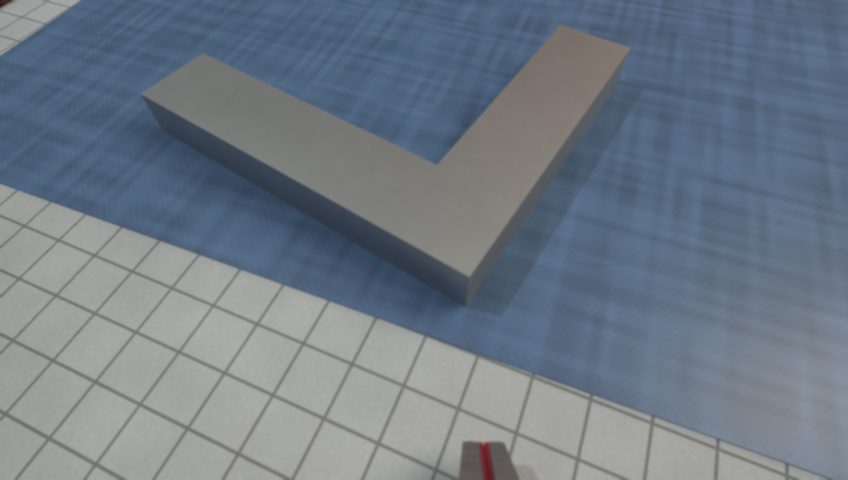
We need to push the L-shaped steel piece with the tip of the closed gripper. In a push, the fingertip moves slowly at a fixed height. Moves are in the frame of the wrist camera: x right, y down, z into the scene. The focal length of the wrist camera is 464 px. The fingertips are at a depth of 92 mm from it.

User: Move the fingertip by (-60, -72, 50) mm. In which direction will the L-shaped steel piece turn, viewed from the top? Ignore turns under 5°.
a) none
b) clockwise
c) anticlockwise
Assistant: b
